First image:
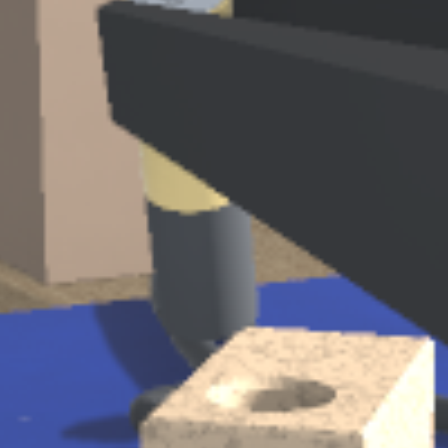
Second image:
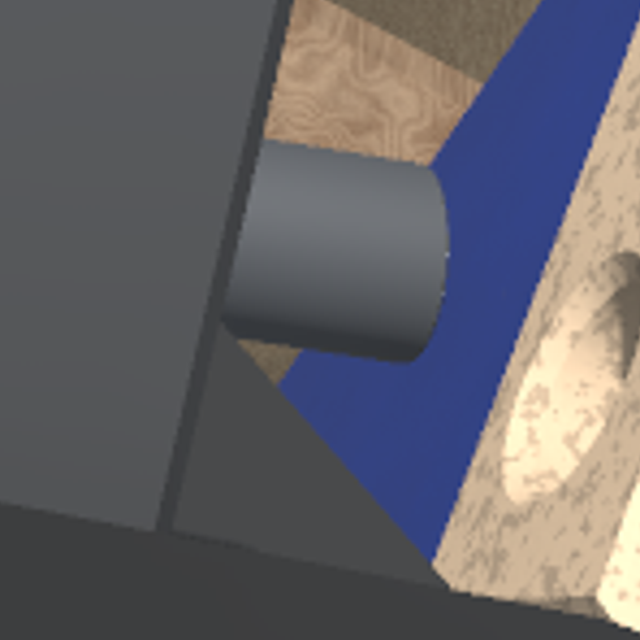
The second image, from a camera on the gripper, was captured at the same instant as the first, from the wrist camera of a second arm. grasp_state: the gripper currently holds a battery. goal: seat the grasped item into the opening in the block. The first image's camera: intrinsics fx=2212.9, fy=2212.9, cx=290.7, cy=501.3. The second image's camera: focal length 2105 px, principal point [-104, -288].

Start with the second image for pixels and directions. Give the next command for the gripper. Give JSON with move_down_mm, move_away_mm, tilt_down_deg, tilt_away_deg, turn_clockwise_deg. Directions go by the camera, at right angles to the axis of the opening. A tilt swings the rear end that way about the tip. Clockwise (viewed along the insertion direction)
{"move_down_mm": 1.5, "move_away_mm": -11.5, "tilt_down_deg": -19, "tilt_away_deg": 7, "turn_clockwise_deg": 0}
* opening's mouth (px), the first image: [272, 393]
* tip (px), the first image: [208, 314]
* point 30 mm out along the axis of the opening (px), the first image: [272, 183]
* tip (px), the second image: [416, 263]
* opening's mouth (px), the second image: [573, 375]
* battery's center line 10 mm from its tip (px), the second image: [283, 242]
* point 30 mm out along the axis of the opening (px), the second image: [176, 155]
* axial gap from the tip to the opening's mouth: 10 mm
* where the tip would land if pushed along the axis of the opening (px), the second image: [536, 329]
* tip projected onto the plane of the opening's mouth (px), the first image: [209, 379]
